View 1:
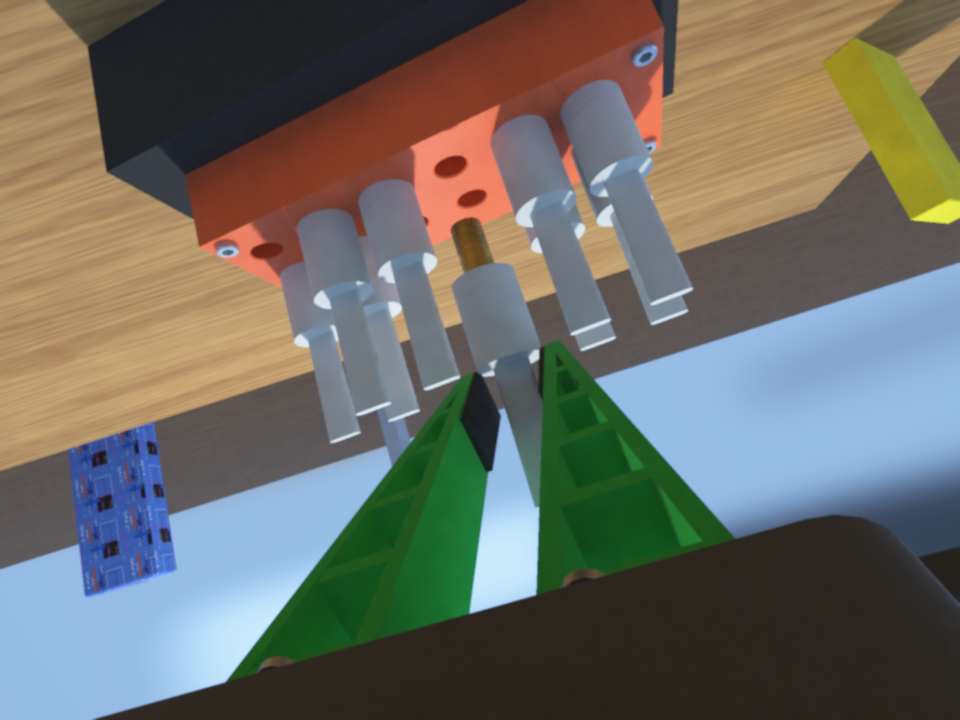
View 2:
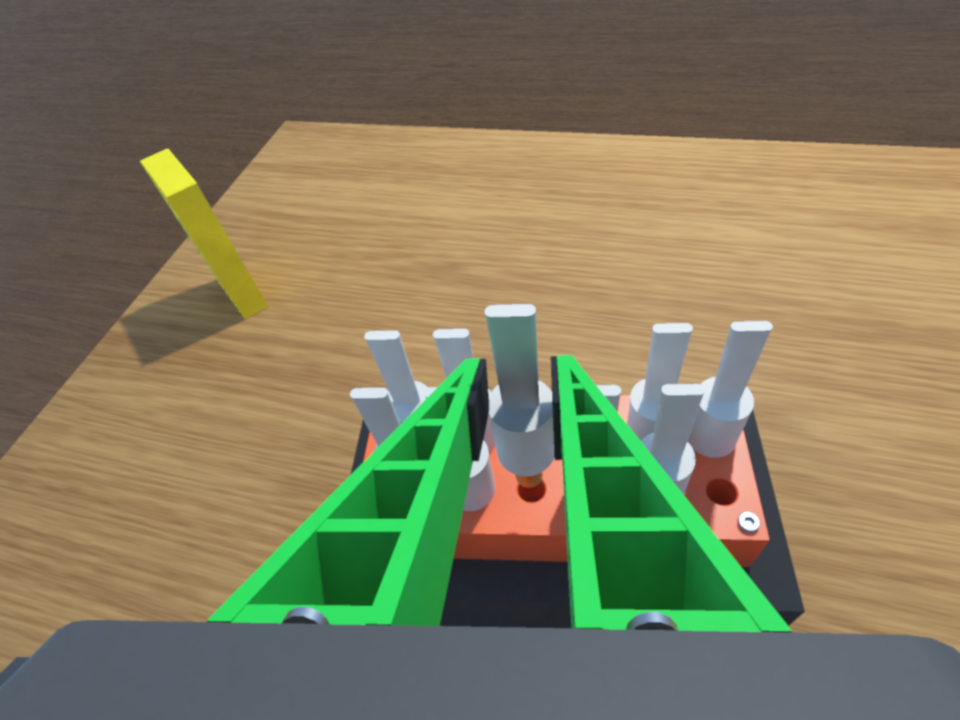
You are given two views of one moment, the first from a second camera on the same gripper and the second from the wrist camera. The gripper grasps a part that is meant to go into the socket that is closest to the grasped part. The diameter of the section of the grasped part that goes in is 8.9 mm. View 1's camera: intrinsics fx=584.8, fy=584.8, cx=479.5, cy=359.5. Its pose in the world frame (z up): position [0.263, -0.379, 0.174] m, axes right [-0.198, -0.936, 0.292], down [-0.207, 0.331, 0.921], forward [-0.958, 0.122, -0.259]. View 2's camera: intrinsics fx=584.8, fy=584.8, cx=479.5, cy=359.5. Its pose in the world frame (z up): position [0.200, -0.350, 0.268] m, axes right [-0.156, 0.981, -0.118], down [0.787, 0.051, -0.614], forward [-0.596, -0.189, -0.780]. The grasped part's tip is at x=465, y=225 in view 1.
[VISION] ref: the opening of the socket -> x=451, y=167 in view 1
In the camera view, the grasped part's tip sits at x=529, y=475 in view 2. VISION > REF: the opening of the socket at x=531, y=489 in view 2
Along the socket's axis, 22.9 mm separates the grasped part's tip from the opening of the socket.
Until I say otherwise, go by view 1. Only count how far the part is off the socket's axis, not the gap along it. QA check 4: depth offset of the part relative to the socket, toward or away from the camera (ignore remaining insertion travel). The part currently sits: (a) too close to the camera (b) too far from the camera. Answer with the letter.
a

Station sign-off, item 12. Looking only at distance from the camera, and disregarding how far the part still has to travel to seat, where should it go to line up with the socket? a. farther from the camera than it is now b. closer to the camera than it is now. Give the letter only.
a

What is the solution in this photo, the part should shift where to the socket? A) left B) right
B

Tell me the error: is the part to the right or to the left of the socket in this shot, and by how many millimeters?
To the left, 1.5 millimeters
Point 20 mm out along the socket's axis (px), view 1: x=470, y=224
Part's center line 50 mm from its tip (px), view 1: x=520, y=392
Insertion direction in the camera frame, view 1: [-0.29, -0.92, 0.26]
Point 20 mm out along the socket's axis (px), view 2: x=528, y=462
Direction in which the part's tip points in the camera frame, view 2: [0.12, 0.61, 0.78]
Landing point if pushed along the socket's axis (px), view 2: x=532, y=505
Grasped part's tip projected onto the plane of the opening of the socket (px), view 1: x=442, y=157
